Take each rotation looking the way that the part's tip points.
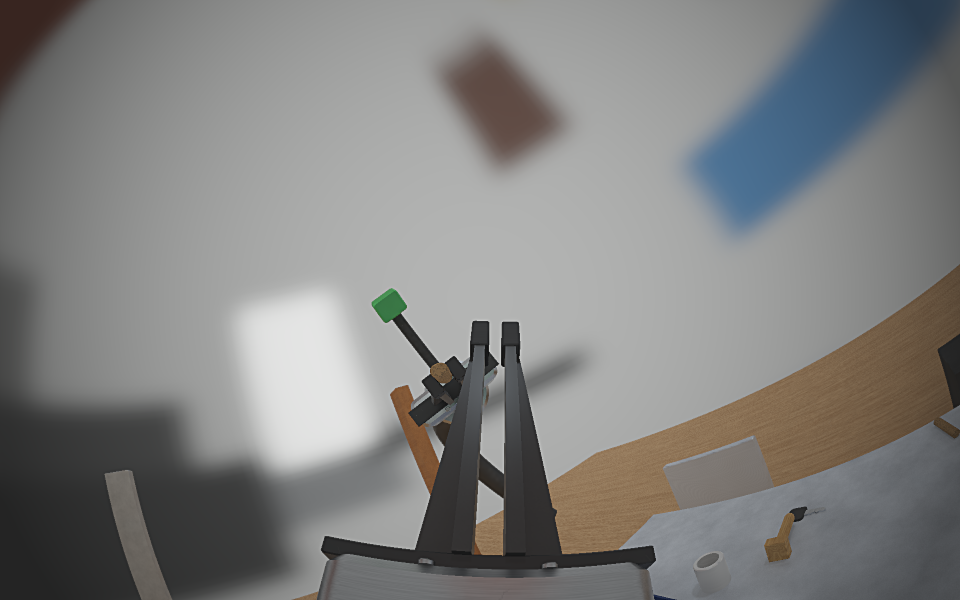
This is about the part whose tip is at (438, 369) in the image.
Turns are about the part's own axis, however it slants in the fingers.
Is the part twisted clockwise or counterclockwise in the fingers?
Counterclockwise
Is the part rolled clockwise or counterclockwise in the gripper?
Counterclockwise
